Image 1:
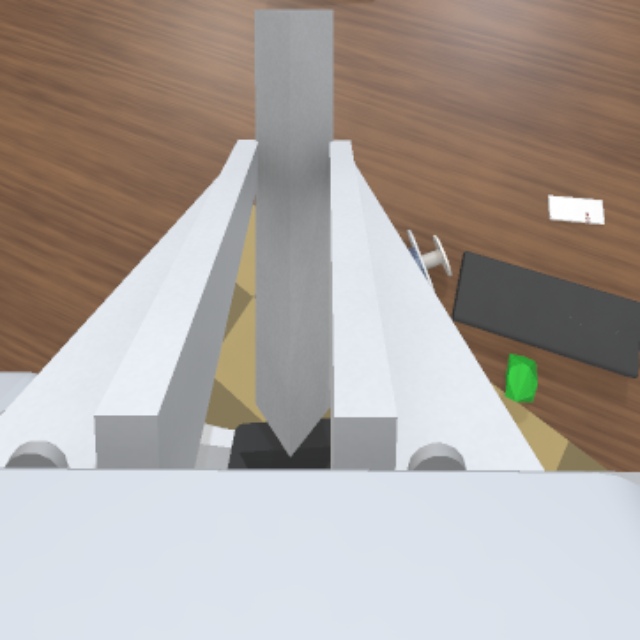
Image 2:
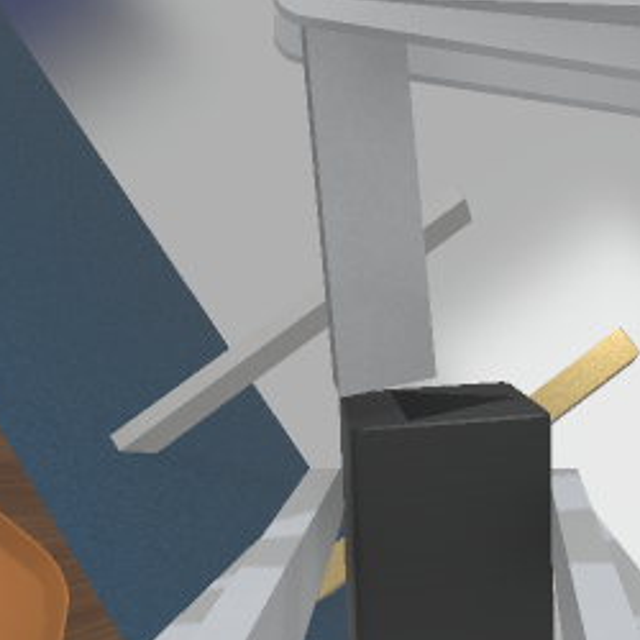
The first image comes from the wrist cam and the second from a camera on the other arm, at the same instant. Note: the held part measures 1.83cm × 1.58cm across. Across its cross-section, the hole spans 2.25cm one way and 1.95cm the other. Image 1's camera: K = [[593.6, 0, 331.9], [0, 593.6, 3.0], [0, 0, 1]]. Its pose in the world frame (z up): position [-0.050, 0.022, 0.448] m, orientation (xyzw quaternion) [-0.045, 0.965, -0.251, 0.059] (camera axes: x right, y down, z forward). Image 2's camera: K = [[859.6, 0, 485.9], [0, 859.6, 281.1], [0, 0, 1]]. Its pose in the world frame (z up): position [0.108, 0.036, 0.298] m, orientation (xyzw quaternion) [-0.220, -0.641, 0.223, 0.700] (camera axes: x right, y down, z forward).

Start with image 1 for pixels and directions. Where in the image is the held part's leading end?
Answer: (293, 420)
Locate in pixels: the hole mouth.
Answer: (287, 474)
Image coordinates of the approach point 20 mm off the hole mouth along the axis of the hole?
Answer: (281, 386)
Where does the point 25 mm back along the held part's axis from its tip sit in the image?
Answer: (293, 312)
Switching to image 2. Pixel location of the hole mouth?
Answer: (438, 402)
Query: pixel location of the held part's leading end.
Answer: (370, 385)
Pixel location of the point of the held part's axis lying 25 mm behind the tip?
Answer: (355, 226)
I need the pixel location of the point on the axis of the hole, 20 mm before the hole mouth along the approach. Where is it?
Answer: (435, 276)
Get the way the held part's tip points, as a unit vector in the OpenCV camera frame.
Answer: [0.09, 1.00, 0.03]
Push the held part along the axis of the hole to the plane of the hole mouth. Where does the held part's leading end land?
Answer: (371, 405)
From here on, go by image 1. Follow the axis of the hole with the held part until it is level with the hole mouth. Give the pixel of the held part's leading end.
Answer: (294, 433)
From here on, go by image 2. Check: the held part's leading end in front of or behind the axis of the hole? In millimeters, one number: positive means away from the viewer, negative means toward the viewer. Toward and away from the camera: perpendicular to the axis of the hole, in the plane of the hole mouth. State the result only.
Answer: -0.6
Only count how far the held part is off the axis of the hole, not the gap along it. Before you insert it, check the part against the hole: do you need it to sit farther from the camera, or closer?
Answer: Farther
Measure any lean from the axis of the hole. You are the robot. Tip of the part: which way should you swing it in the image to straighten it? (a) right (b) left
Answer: b
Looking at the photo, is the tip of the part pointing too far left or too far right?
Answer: It's pointing too far right.
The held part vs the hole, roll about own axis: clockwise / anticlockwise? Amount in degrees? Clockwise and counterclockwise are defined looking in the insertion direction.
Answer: 0.1° anticlockwise
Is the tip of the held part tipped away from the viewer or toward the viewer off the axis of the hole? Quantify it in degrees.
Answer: 3.2° toward
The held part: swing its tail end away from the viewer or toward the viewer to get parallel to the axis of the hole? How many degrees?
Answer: 3.2° toward
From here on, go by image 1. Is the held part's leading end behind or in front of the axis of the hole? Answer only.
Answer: Behind
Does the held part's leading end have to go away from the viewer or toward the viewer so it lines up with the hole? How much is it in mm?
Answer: 10.5 mm toward
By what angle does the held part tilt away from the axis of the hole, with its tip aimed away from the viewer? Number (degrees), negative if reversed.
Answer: -2.7
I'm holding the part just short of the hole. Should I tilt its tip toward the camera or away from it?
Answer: Away from the camera.
